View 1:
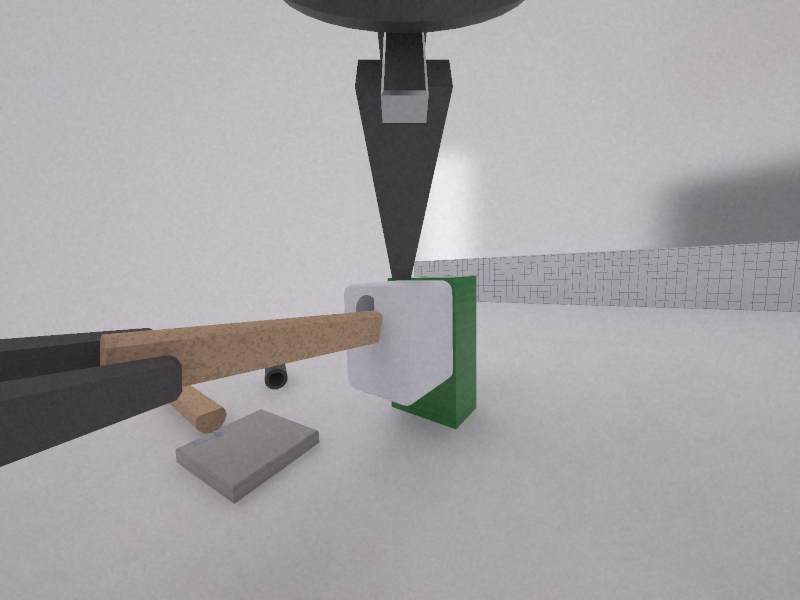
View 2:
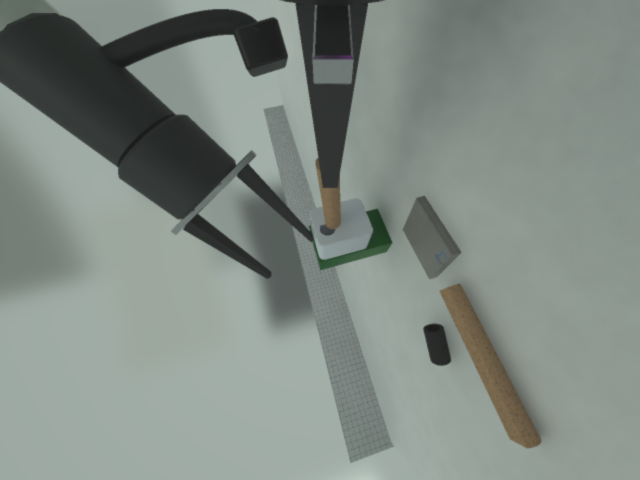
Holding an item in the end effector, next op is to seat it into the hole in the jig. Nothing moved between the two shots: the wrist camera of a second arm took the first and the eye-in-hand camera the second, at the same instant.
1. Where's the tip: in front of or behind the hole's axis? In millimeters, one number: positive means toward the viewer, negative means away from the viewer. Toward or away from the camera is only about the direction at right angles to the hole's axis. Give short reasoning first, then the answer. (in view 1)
View 1: tip at (374, 326), hole at (367, 311)
View 2: tip at (333, 221), hole at (327, 228)
Let g be the gap along the axis, d the offset away from view 1's camera, and s the offset downward in view 1
s ≈ 8.3 mm
In view 1 it looks -1.9 mm out along the axis: 0.7 g + 0.71 d - 0.03 s = -1.9
In view 2 it looks 6.2 mm out along the axis: 0.44 g - 0.78 d + 0.43 s = 6.2
Solving: g = 0.7 mm, d = -3.0 mm
=> 3.0
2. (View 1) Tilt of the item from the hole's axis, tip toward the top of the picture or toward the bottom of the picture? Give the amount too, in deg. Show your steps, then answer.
Tip at (374, 326)
50 mm back along its center line: (276, 342)
If it were straight, that would be at (277, 351)
The difference has a component of 9.7 px toward the top of the picture
At about 2.85 px/mm, that's 9.7 / 2.85 = 3.4 mm
Its back end leans asin(3.4 / 50) = 4° that way, so its tip points toward the bottom of the picture
=> 4° down
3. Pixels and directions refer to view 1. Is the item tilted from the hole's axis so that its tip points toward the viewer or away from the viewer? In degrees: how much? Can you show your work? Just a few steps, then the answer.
Tip at (374, 326)
50 mm back along its center line: (276, 342)
If it were straight, that would be at (277, 351)
The difference has a component of 0.0 px away from the viewer
At about 1.43 px/mm, that's 0.0 / 1.43 = 0.0 mm
Its back end leans asin(0.0 / 50) = 0° that way
=> 0°
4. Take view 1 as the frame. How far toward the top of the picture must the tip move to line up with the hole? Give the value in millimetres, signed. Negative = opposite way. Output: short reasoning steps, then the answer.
Tip at (374, 326), hole at (367, 311)
Gap along the axis ≈ 0.7 mm
Pushed straight in, it lands at (375, 326)
Its miss has a component of 16.5 px toward the bottom of the picture
Scale that way ≈ 1.99 px/mm
Offset = 16.5 / 1.99 = 8.3 mm
=> 8.3
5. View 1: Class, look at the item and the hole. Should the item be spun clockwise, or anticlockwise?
anticlockwise
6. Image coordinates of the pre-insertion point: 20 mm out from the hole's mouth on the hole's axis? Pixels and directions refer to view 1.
(336, 317)
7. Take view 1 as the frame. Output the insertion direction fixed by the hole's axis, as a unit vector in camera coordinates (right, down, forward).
[0.60, -0.10, 0.79]
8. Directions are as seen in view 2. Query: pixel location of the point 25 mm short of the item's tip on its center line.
(332, 210)
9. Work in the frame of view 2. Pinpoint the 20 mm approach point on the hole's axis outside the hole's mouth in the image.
(327, 218)
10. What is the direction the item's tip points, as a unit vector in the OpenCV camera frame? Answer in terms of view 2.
[0.06, 0.38, 0.92]
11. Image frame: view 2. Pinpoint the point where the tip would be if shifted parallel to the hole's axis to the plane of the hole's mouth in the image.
(333, 222)
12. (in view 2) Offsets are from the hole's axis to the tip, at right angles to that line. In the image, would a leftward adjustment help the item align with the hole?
Yes
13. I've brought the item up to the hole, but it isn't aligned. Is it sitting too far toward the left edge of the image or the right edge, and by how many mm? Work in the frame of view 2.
The right edge, 5.6 mm
